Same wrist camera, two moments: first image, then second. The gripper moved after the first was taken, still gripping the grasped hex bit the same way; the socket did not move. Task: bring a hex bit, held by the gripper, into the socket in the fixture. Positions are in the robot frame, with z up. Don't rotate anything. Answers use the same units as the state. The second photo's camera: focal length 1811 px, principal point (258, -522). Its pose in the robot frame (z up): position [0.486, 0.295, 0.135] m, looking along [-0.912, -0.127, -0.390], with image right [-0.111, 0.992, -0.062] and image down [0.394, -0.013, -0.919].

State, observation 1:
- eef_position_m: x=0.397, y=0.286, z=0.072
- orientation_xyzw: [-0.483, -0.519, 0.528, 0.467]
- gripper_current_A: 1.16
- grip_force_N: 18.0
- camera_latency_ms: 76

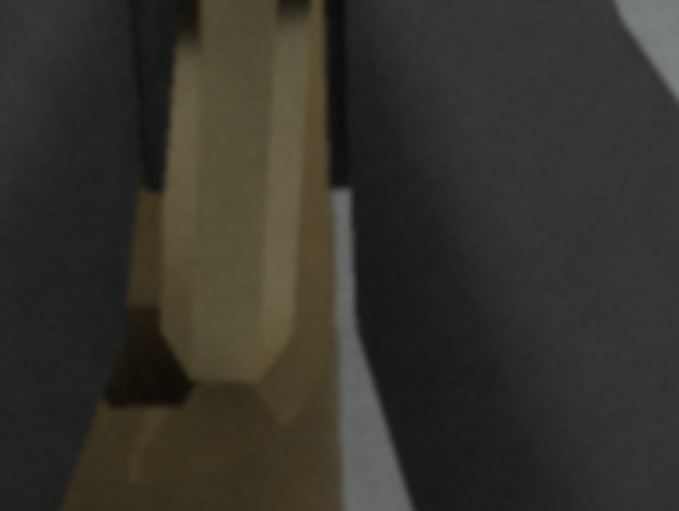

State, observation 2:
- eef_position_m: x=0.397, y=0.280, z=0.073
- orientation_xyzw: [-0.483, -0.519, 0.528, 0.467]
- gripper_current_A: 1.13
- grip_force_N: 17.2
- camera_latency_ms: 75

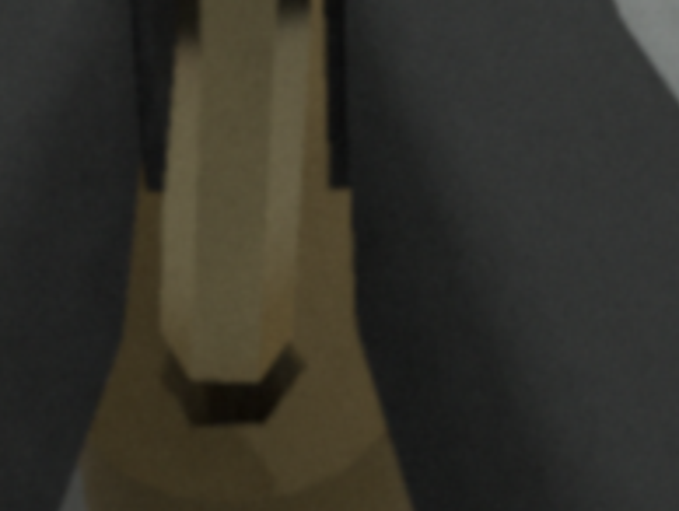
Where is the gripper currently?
x=0.397, y=0.280, z=0.073
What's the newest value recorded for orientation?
[-0.483, -0.519, 0.528, 0.467]
